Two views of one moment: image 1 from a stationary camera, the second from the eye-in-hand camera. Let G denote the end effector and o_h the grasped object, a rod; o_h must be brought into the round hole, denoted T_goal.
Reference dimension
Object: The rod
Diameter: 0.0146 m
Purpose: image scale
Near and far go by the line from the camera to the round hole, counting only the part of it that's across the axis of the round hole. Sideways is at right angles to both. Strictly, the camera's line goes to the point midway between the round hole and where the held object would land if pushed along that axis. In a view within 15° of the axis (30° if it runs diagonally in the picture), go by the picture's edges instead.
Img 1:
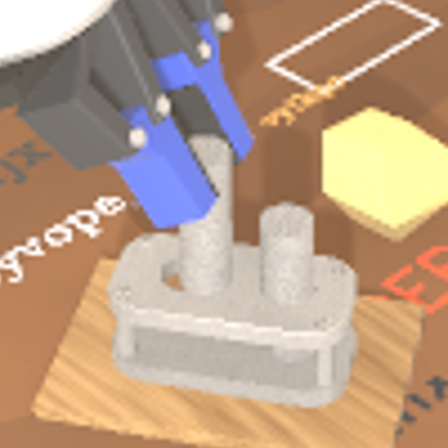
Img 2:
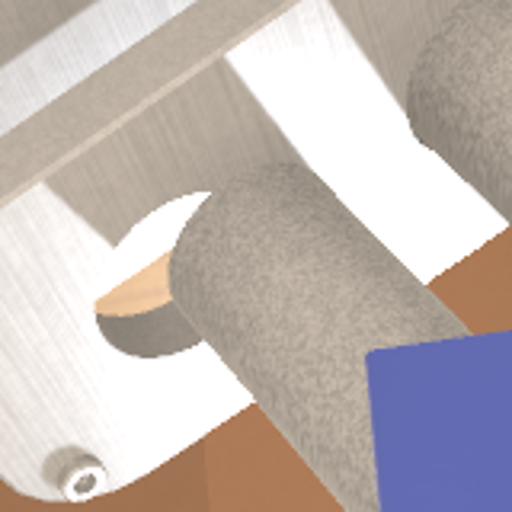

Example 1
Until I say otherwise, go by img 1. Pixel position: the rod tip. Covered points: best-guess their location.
[206, 278]
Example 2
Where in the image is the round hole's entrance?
[187, 273]
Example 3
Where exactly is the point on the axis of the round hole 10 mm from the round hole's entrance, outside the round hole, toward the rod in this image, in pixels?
[186, 245]
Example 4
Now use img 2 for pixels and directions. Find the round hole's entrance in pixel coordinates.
[182, 277]
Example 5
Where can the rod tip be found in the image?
[250, 246]
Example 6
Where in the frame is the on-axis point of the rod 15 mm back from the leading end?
[356, 363]
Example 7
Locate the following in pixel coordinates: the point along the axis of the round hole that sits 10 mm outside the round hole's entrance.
[247, 356]
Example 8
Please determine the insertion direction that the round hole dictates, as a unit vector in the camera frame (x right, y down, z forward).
[-0.46, -0.69, 0.56]
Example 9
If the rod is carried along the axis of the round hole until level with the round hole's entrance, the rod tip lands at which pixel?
[249, 244]
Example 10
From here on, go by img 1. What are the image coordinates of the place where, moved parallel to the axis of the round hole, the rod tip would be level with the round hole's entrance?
[206, 279]
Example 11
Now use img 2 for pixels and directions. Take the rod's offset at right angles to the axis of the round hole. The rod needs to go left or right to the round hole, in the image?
Left
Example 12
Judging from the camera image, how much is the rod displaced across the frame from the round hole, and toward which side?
5.4 mm toward the right
